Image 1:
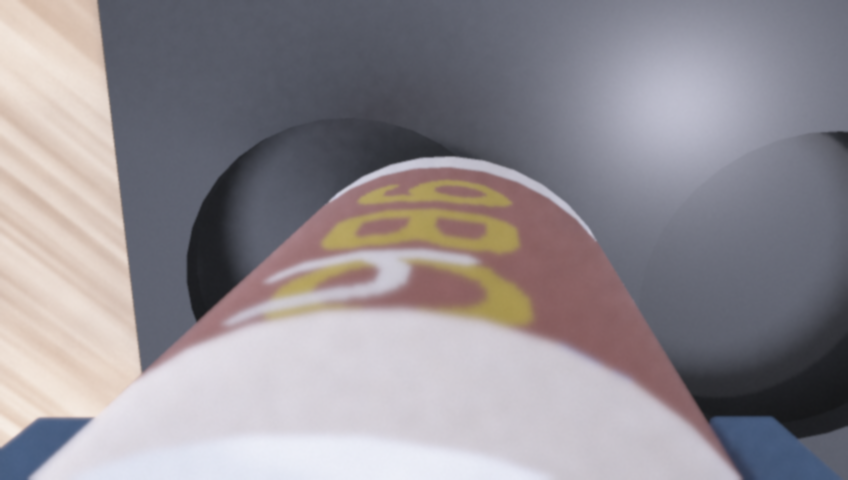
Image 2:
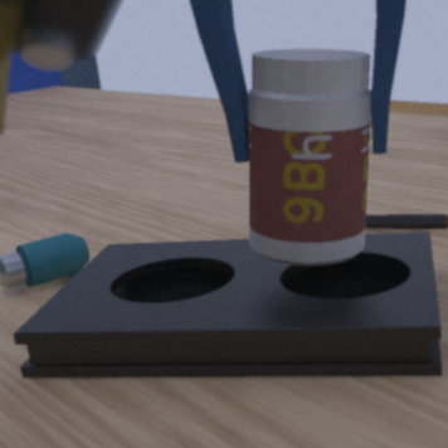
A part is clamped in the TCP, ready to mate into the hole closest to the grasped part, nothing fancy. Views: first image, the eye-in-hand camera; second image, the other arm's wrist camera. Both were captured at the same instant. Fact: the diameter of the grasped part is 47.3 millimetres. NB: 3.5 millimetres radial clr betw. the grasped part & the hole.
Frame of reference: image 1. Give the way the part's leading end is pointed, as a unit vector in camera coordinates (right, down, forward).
[0.10, -0.28, 0.95]
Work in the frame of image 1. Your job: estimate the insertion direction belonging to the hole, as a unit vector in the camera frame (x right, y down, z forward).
[0.00, -0.29, 0.96]
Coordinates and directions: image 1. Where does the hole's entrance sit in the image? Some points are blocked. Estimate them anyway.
(353, 286)
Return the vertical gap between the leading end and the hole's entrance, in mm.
12.5
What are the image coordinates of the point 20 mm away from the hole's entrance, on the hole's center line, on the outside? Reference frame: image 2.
(341, 227)
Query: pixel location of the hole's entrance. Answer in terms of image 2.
(344, 273)
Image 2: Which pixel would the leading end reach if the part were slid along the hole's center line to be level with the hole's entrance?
(308, 274)
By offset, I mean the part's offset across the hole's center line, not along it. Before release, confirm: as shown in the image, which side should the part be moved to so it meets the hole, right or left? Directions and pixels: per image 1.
Left
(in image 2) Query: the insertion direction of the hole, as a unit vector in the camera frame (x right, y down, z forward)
[0.09, 0.94, 0.32]
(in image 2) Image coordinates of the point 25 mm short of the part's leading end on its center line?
(307, 188)
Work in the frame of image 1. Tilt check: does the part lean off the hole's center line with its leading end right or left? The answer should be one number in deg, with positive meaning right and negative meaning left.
5
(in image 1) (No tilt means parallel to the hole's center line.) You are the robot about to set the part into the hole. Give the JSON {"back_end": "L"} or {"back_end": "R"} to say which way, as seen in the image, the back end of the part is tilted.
{"back_end": "L"}
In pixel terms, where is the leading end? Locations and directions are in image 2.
(306, 246)
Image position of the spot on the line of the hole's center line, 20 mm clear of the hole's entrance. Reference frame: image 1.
(336, 340)
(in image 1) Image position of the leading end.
(446, 318)
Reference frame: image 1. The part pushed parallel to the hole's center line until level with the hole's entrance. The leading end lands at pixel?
(444, 286)
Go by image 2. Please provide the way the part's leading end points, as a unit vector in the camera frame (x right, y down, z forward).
[0.00, 0.94, 0.34]
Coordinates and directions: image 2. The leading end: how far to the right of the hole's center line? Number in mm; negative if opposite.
-14.8
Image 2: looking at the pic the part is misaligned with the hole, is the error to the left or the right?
to the left
